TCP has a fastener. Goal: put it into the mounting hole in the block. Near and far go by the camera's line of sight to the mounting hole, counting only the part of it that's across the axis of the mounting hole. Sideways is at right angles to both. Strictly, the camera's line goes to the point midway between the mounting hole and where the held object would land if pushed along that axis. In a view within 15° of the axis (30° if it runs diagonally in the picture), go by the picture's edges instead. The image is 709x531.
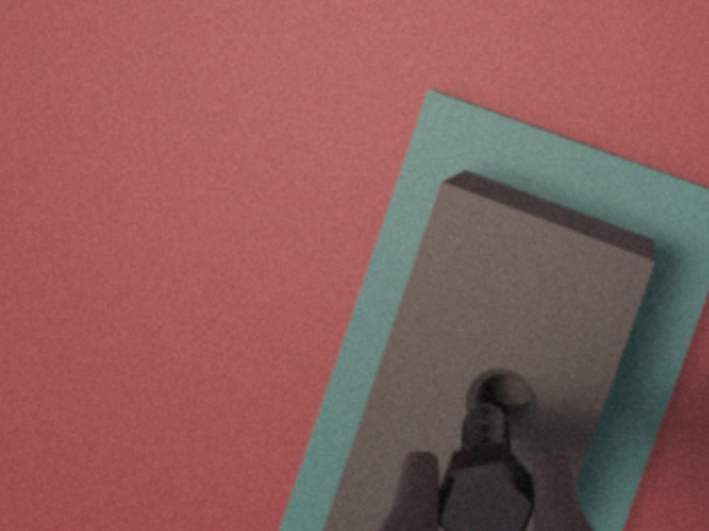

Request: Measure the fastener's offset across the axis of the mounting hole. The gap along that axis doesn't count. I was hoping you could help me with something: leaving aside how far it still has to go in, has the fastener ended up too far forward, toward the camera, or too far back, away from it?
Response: back

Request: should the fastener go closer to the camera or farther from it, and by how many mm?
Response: closer to the camera, 1.0 mm

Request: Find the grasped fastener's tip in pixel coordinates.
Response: (485, 426)

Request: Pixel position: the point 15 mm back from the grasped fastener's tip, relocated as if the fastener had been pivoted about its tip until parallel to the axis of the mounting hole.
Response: (467, 463)

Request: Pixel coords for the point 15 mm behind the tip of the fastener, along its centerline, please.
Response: (485, 471)

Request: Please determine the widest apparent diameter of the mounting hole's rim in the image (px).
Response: 56

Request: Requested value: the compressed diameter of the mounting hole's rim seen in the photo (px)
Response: 53

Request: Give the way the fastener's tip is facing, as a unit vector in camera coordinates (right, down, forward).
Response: [0.01, -0.07, 1.00]

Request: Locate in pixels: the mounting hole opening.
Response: (501, 405)

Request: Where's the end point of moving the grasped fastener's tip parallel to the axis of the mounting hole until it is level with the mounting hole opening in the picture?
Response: (494, 407)

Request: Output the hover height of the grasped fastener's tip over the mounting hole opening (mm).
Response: 8.7

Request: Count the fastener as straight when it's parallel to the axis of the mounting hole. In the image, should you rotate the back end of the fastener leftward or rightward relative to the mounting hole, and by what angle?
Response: Leftward, 11°

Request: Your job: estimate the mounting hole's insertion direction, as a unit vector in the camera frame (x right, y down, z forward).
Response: [0.18, 0.00, 0.98]
